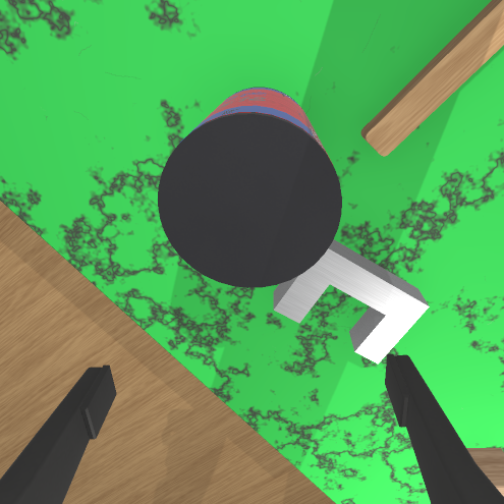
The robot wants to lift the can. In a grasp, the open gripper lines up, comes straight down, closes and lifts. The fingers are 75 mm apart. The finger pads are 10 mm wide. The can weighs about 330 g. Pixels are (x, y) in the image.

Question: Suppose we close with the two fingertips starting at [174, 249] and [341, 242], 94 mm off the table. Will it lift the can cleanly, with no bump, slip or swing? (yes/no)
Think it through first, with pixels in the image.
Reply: Way in: clear.
The fingers overlap it by 28 mm from their tips.
They meet a corner or a slope.
That's too steep for friction to hold.
Answer: no
